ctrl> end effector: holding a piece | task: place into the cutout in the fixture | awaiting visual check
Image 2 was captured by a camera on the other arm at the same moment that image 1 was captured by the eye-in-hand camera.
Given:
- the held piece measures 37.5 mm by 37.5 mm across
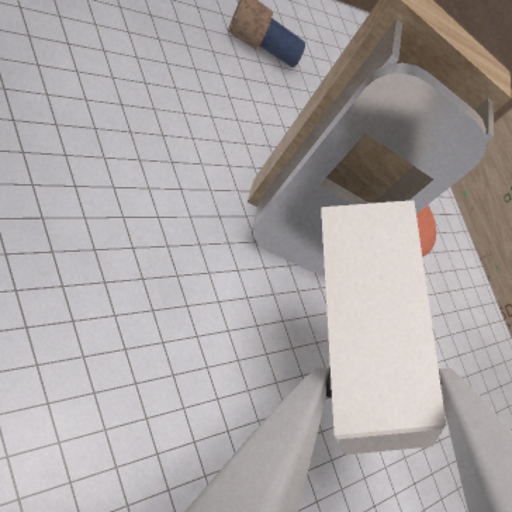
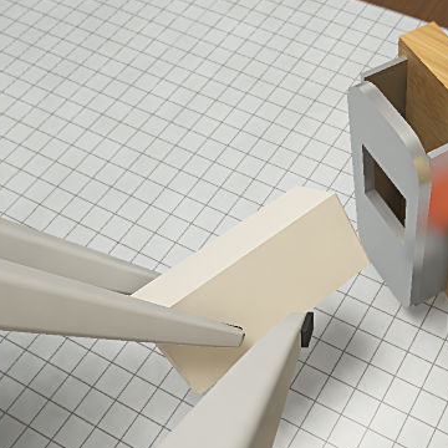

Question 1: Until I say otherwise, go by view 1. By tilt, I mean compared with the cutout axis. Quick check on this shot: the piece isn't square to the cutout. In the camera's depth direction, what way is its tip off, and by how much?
Toward the camera, 4.1°

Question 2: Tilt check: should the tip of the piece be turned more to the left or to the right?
right

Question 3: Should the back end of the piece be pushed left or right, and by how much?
Left, 10.8°

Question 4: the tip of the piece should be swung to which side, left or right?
right
